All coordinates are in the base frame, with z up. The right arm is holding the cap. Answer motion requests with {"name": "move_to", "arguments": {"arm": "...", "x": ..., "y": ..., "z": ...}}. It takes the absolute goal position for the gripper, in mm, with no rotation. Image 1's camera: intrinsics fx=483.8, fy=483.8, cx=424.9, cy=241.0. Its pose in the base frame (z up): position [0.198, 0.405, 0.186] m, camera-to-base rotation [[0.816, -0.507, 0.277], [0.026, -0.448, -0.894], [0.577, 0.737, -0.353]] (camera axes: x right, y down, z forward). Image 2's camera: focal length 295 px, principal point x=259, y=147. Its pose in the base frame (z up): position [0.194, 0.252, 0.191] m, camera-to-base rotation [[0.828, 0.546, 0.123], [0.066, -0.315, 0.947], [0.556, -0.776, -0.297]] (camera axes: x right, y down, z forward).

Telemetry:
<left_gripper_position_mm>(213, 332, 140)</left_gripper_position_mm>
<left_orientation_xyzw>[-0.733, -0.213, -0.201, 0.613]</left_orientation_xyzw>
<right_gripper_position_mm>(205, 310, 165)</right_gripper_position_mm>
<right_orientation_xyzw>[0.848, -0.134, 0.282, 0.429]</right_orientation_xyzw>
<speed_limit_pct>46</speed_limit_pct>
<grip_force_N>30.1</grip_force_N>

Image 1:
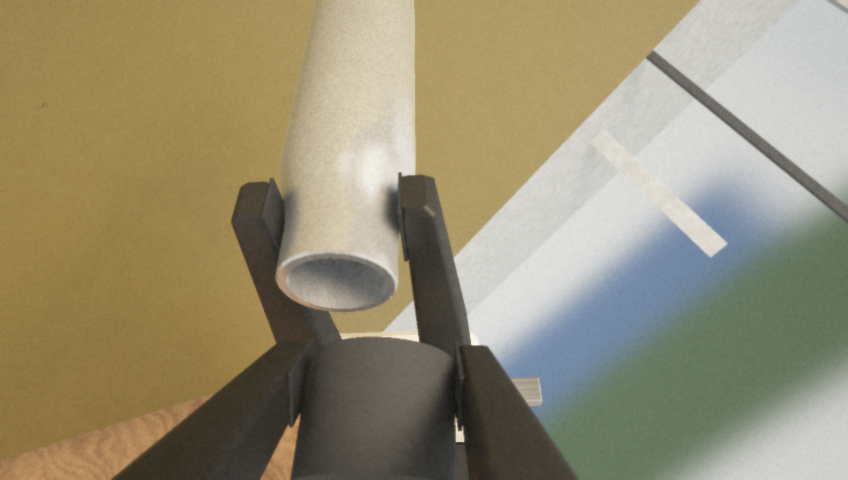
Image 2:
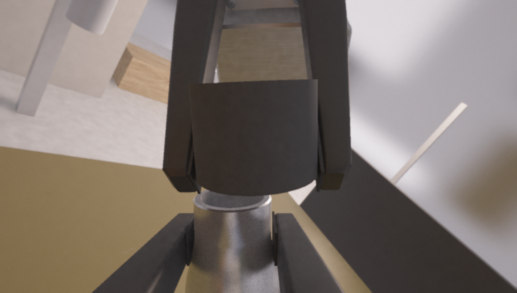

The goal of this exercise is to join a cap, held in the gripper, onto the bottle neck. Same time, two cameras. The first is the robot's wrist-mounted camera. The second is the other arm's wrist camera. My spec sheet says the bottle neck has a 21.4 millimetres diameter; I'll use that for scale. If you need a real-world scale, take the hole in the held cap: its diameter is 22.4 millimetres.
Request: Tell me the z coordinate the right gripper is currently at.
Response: 165 mm
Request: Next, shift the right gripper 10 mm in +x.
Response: {"name": "move_to", "arguments": {"arm": "right", "x": 215, "y": 310, "z": 165}}
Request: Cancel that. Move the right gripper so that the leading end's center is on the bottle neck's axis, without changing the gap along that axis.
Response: {"name": "move_to", "arguments": {"arm": "right", "x": 200, "y": 322, "z": 159}}
